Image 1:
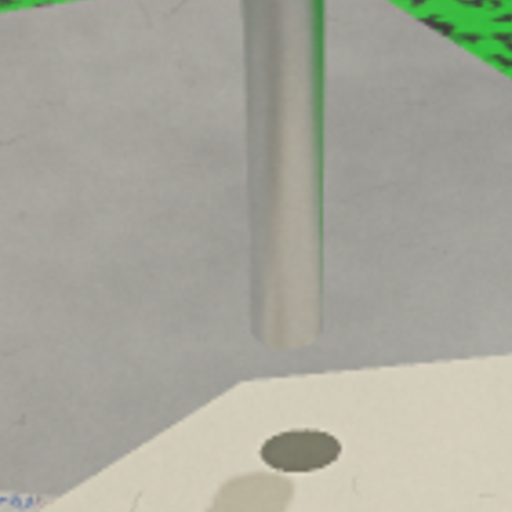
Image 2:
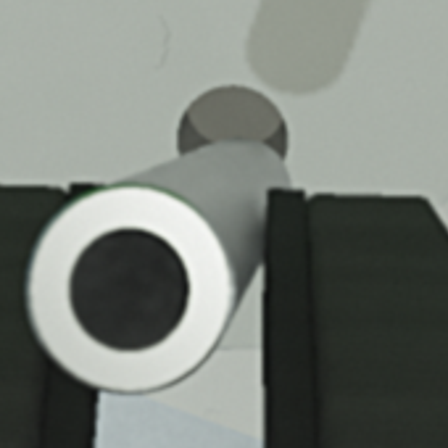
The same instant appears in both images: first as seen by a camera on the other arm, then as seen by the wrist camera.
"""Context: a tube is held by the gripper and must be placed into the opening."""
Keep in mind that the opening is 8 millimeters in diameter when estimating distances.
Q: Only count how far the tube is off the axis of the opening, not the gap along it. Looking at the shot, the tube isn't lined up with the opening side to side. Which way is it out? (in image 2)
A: Right
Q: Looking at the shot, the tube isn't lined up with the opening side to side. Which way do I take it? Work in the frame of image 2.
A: Left
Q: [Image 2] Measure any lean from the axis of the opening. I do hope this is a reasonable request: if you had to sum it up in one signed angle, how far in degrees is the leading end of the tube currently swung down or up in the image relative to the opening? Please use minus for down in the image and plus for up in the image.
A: -12°
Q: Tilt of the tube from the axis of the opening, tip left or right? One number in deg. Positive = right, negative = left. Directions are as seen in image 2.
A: +2
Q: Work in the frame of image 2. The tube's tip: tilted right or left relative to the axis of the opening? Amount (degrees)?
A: Right, 2°
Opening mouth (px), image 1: (300, 450)
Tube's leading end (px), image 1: (286, 325)
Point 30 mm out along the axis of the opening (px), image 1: (285, 172)
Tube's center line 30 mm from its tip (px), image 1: (284, 61)
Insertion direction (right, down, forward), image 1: [0.02, 0.92, 0.39]
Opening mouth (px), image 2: (232, 140)
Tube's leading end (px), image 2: (238, 191)
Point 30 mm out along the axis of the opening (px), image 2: (221, 262)
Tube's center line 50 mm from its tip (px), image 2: (184, 239)
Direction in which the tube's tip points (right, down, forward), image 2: [0.05, 0.13, 0.99]
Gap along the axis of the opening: 1.40 cm
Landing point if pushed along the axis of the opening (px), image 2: (242, 140)
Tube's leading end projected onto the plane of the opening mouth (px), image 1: (293, 450)
